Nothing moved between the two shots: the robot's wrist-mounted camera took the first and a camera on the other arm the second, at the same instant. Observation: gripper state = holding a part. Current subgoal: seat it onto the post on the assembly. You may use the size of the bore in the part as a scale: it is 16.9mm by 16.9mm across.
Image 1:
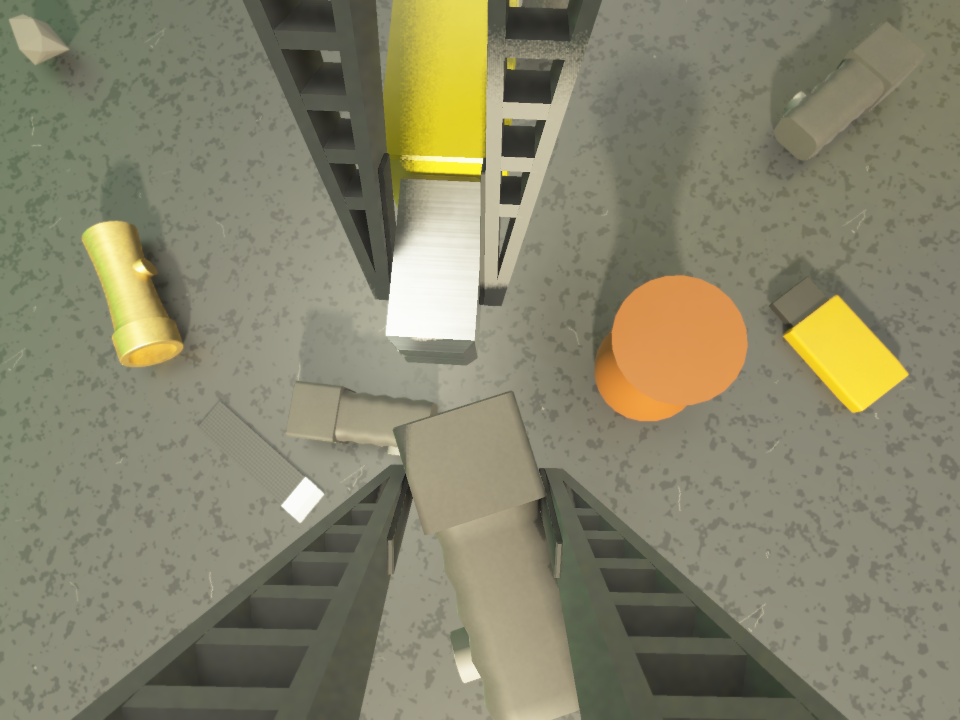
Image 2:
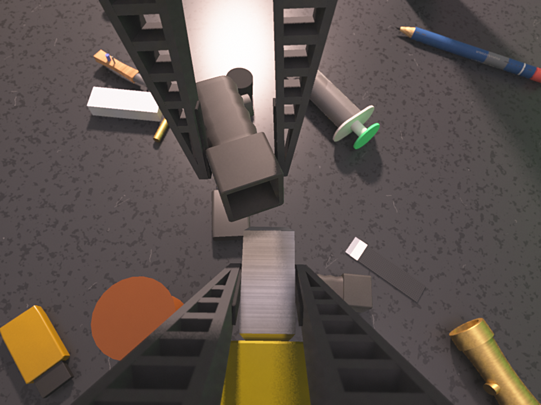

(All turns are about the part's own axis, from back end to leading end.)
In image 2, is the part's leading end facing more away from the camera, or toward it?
Toward
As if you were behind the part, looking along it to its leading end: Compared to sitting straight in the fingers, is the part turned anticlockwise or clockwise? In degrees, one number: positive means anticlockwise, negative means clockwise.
-1
